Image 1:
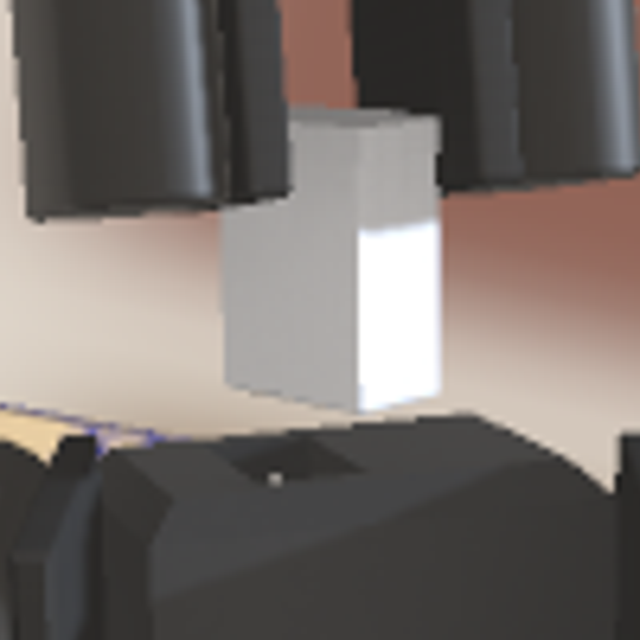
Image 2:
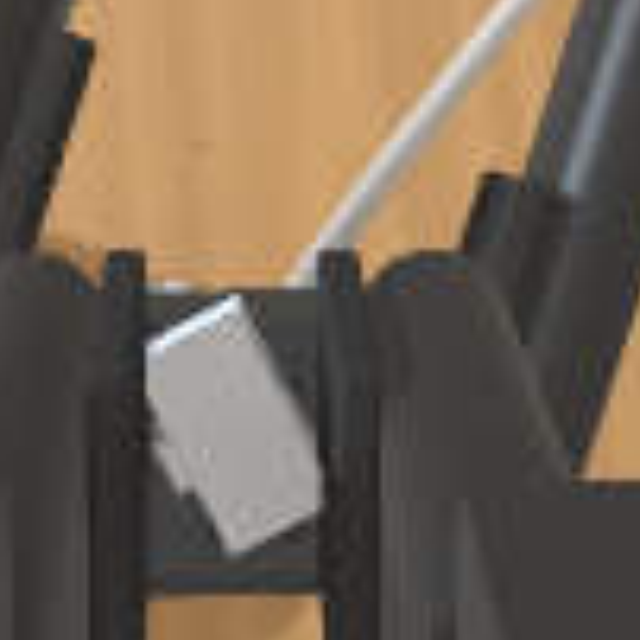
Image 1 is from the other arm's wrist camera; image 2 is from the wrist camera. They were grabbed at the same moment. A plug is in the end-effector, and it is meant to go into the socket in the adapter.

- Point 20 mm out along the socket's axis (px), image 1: (273, 137)
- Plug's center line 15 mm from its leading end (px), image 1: (325, 142)
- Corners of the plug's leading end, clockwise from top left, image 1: (224, 388), (303, 370), (439, 396), (360, 416)
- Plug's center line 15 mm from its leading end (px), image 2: (234, 431)
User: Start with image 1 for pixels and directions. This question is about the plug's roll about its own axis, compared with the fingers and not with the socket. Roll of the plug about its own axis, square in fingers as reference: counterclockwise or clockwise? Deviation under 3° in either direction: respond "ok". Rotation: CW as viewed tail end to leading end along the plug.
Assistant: Counterclockwise
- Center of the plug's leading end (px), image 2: (234, 391)
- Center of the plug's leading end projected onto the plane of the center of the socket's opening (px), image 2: (234, 376)
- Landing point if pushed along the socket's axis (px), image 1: (333, 476)
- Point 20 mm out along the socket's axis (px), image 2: (256, 533)
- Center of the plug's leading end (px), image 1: (330, 392)
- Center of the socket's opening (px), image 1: (283, 458)
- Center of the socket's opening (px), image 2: (253, 460)
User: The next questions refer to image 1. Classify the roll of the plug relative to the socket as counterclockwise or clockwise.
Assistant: Counterclockwise
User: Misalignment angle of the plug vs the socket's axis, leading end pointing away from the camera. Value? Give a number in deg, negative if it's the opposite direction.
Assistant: 2
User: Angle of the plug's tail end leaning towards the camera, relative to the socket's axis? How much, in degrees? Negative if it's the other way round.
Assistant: 2
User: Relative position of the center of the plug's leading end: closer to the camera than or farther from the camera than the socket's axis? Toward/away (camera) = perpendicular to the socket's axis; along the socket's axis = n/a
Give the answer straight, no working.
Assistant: Closer
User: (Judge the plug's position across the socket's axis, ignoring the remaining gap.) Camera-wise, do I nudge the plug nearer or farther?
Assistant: farther
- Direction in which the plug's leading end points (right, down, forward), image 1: [0.02, 0.98, 0.19]
